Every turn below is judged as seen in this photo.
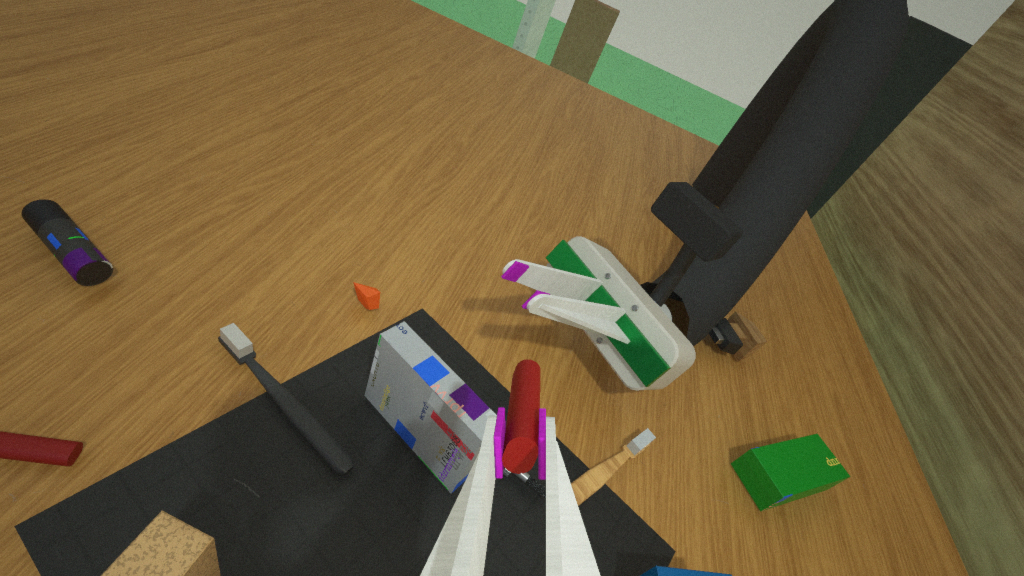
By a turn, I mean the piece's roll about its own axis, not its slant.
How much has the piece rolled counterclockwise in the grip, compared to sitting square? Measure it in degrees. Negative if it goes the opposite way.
-19.8

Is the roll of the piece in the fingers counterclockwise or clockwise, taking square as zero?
clockwise

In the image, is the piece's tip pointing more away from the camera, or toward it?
away
